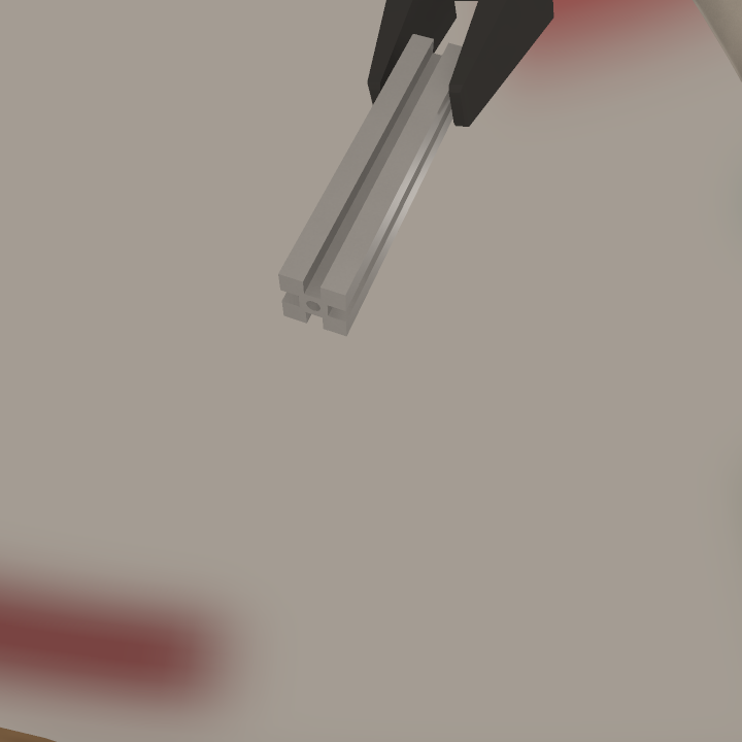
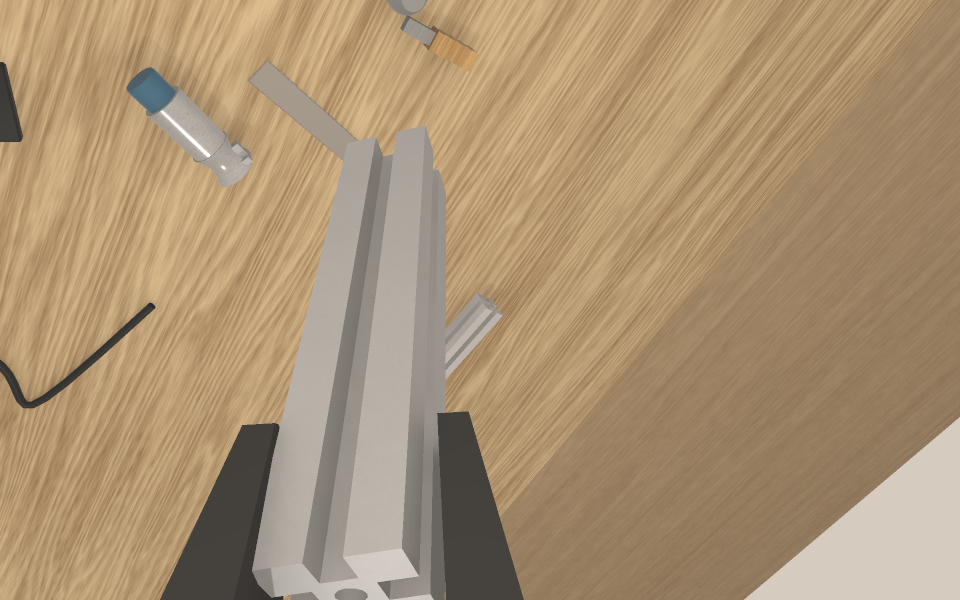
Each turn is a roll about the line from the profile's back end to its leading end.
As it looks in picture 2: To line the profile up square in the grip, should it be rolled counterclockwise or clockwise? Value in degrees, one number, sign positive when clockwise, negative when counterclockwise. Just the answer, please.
13

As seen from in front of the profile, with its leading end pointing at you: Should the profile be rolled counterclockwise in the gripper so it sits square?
yes

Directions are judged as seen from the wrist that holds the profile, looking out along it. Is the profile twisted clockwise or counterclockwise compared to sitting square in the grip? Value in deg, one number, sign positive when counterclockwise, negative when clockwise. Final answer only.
13
